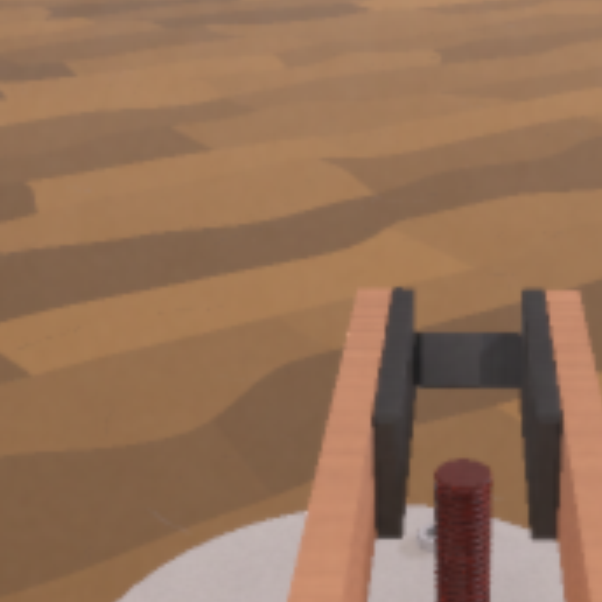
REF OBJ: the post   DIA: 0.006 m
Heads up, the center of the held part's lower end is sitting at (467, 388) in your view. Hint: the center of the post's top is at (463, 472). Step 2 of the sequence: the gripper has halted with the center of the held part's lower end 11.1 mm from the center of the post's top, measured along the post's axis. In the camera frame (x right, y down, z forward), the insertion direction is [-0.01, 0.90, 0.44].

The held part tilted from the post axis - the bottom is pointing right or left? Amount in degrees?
0°
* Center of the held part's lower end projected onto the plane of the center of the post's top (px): (466, 489)
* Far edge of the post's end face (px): (463, 457)
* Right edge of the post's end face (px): (492, 472)
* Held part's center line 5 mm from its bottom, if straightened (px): (467, 339)
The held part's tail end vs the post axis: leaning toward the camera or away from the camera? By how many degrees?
Away, 26°
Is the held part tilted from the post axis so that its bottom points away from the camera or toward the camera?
Toward
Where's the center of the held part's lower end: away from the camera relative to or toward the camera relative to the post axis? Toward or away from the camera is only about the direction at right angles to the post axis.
Toward
